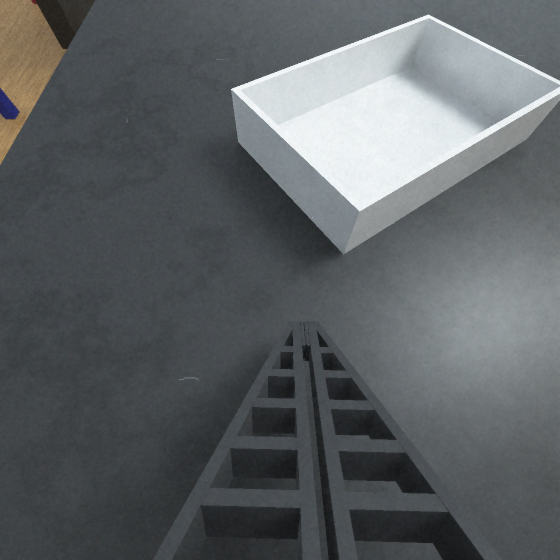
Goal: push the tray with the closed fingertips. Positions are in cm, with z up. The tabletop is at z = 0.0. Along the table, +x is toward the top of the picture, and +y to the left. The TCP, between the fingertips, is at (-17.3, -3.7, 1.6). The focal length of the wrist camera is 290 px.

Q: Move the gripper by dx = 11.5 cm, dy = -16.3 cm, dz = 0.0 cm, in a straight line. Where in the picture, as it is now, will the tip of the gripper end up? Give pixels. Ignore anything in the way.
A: (555, 152)

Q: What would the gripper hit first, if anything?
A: Nothing
